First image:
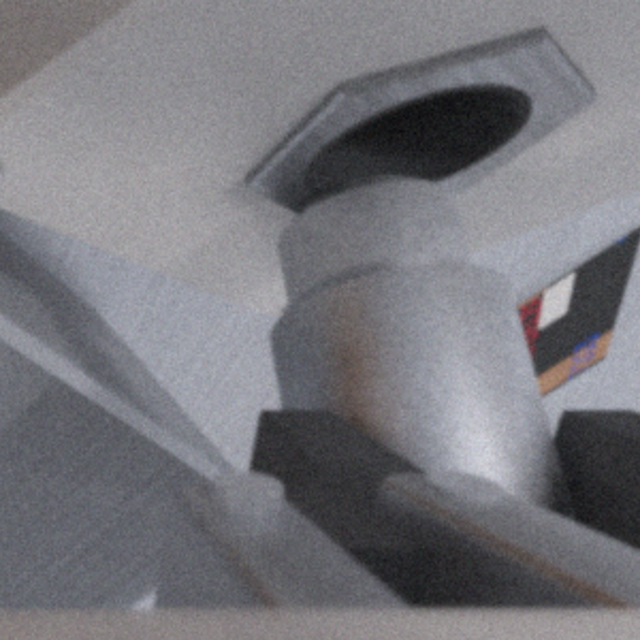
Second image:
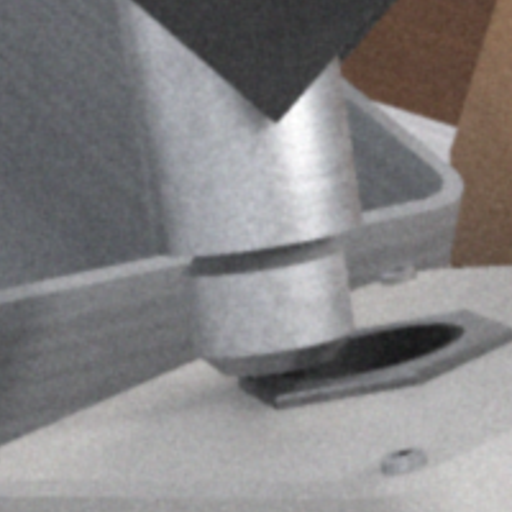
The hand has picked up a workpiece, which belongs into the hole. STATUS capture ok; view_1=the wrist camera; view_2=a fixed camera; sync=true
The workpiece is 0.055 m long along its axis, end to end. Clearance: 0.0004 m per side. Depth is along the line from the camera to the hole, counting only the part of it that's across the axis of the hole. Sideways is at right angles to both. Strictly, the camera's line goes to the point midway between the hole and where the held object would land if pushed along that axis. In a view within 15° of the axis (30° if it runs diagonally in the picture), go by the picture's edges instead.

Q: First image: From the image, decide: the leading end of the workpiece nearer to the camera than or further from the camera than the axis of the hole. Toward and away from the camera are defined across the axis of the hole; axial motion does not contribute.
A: further

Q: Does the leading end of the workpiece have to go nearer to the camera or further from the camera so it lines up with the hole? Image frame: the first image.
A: nearer

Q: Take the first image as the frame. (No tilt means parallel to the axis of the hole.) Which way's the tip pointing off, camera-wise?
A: Away from the camera.

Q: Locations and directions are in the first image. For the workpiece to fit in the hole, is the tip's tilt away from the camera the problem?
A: Yes

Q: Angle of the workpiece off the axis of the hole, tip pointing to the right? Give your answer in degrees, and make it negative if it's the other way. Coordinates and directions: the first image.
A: 0.7

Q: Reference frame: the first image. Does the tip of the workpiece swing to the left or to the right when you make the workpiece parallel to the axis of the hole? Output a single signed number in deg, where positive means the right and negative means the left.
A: -0.7
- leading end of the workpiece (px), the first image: (359, 208)
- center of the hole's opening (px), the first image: (412, 148)
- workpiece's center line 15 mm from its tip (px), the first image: (385, 326)
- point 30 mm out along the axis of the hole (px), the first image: (485, 426)
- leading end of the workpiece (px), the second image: (278, 364)
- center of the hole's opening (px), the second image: (373, 351)
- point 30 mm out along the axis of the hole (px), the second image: (309, 82)
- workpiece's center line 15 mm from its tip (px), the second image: (257, 228)
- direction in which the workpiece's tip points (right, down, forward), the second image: [0.15, 0.99, 0.08]
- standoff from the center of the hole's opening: 0.8 mm
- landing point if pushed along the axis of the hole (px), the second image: (280, 371)
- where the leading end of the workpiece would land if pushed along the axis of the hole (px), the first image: (357, 202)

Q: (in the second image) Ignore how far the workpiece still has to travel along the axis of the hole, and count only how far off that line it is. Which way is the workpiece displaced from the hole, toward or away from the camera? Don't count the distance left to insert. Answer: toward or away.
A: away

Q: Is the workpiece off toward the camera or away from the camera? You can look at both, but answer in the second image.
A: away from the camera

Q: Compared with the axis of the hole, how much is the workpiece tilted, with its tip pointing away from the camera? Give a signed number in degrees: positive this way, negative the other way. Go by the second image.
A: -3.4
